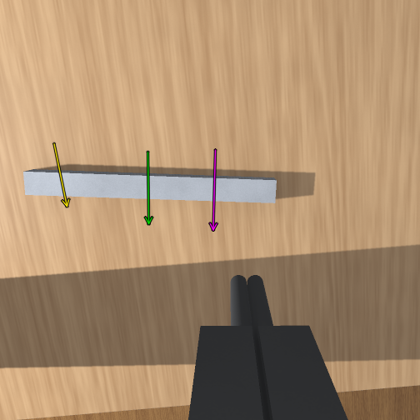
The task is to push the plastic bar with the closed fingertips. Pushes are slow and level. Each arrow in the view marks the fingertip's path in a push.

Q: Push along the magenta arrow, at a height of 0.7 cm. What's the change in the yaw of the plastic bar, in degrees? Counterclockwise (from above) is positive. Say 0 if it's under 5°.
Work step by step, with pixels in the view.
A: The push goes from (215, 149) to (213, 230).
In the view, it goes mostly down.
The center of mass is at (152, 186).
The push's line passes right of the center of mass.
Pushing down, right of the center of mass, turns it clockwise.
Answer: -28
